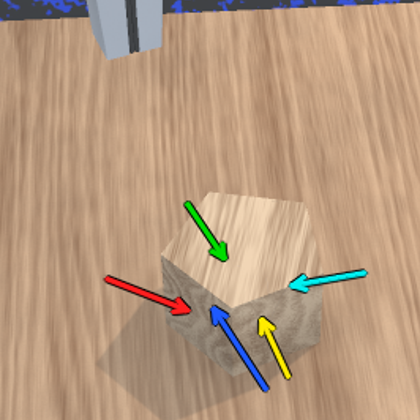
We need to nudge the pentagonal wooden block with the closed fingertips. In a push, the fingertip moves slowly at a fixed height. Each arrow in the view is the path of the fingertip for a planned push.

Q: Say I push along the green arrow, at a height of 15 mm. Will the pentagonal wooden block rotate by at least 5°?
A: No.
